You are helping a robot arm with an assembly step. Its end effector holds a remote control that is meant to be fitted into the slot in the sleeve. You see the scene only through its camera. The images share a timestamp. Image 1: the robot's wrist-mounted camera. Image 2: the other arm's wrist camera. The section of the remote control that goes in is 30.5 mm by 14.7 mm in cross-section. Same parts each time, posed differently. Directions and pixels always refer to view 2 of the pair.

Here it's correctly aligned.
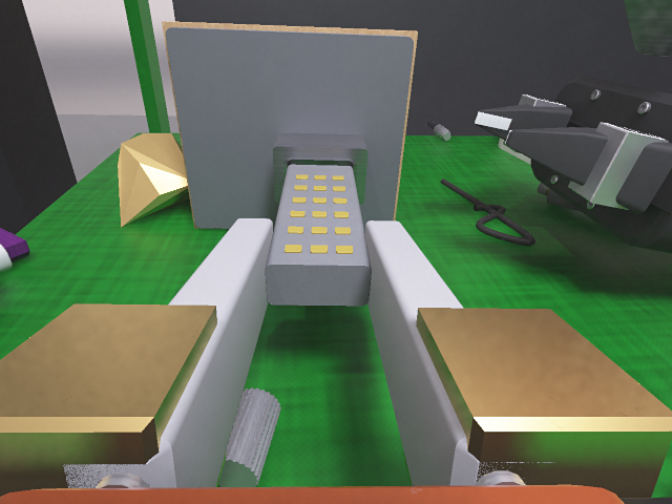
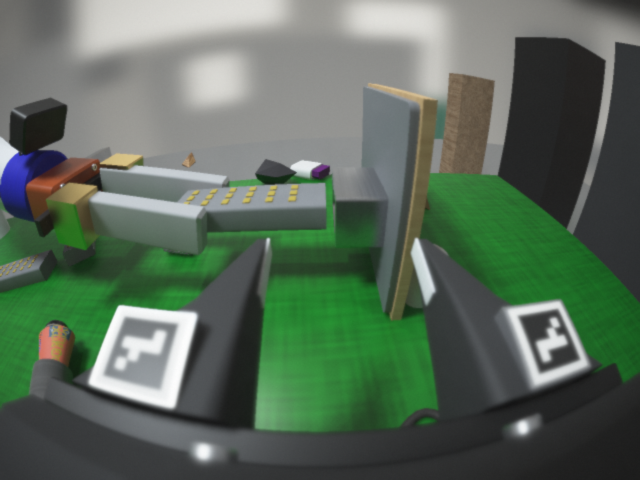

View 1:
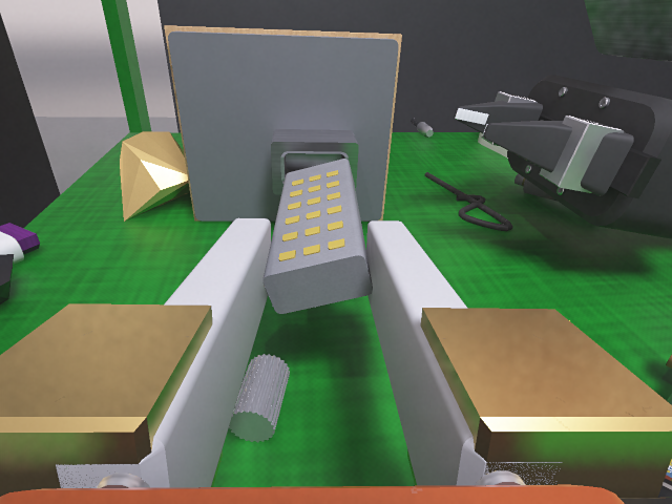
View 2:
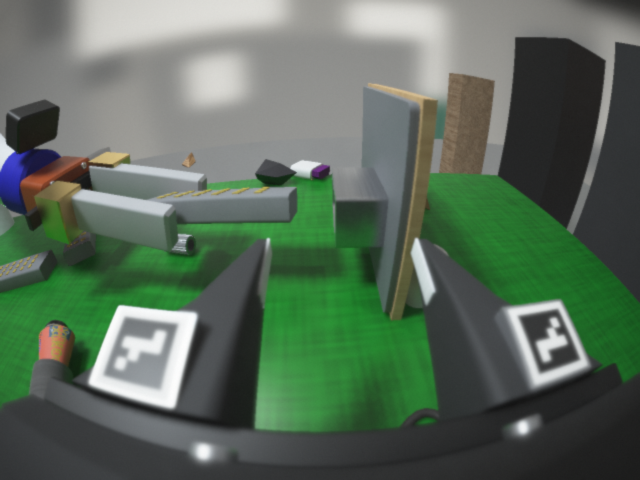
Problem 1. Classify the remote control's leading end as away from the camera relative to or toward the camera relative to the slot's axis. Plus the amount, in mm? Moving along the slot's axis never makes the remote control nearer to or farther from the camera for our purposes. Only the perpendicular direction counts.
toward, 2.8 mm
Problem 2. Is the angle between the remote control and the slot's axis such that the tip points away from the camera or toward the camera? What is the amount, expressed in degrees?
toward, 2°
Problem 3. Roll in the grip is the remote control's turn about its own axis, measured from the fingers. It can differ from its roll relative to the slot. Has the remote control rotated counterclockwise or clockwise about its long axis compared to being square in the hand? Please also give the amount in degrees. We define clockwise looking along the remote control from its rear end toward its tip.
counterclockwise, 16°

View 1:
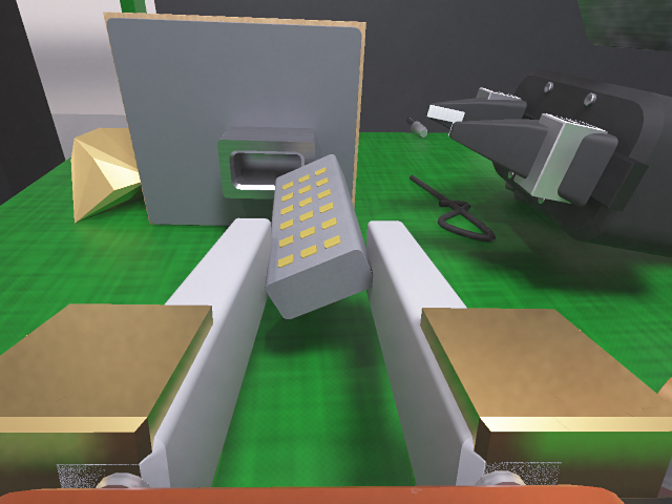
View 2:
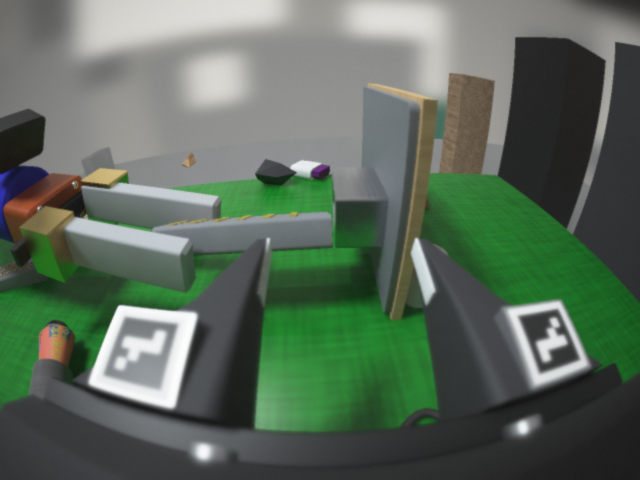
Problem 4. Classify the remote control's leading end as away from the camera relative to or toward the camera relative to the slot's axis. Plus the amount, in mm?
toward, 16.3 mm
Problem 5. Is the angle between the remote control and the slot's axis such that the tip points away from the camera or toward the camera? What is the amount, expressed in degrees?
away, 3°
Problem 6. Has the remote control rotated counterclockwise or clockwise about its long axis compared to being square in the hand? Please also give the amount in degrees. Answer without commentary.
counterclockwise, 25°
